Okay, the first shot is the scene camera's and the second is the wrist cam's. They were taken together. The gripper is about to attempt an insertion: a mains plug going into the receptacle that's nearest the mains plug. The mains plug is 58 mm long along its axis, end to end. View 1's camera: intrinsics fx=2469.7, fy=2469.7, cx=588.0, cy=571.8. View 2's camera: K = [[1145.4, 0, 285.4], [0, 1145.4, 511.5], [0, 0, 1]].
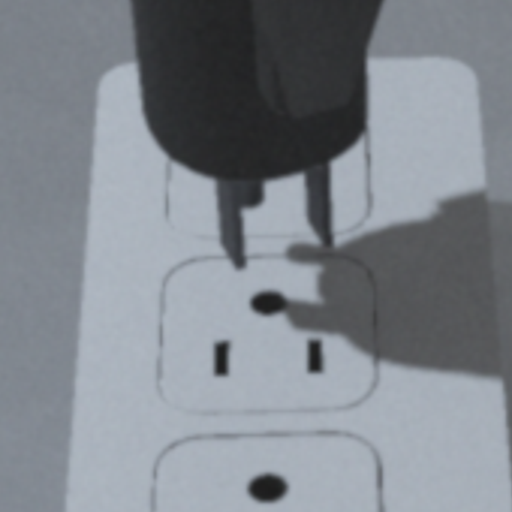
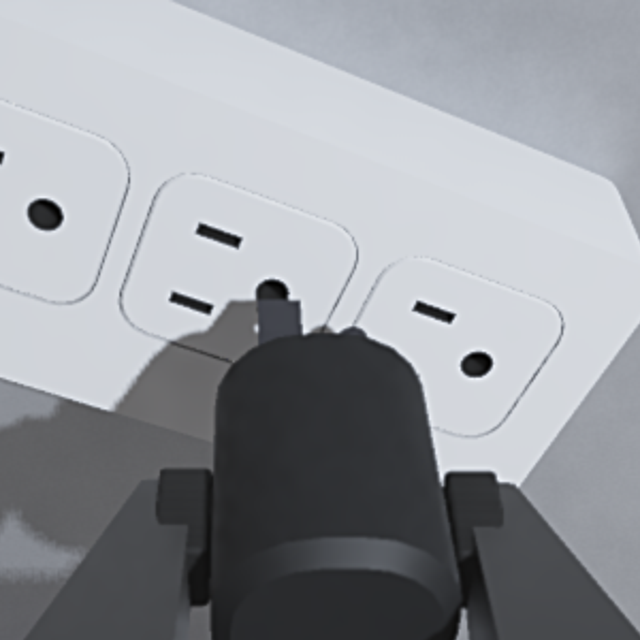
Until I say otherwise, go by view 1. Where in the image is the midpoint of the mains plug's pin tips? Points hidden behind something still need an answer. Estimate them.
(263, 225)
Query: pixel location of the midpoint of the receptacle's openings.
(268, 331)
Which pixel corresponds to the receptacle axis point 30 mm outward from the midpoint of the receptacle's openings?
(255, 160)
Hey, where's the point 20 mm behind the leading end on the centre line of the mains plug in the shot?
(255, 105)
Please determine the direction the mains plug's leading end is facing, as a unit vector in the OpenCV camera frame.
[-0.04, 0.69, 0.72]
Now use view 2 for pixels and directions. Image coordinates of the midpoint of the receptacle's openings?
(236, 281)
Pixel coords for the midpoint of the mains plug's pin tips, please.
(312, 337)
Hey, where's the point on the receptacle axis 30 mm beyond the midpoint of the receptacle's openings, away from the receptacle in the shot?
(229, 402)
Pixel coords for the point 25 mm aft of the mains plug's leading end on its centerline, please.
(321, 447)
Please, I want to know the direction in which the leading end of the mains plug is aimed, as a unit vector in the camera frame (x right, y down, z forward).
[-0.03, -0.70, 0.71]
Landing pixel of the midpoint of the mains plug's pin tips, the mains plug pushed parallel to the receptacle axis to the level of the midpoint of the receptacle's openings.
(311, 306)
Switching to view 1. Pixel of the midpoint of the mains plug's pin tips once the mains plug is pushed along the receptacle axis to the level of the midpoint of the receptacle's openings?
(267, 271)
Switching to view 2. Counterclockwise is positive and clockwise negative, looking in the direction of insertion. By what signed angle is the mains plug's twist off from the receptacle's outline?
+21°
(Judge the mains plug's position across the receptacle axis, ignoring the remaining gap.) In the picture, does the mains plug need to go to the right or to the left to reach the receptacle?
It needs to go to the left.
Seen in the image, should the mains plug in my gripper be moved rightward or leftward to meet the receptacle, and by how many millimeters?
Leftward, 11.7 mm
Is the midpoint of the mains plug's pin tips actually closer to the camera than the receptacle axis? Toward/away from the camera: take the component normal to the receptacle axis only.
no
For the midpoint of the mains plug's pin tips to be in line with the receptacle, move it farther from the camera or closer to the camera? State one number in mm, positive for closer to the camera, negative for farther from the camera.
+4.2
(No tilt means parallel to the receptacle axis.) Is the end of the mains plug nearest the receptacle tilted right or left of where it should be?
left
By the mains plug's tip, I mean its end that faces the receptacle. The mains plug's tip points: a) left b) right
a
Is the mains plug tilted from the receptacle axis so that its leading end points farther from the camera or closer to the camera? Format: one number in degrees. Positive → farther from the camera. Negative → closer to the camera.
-1
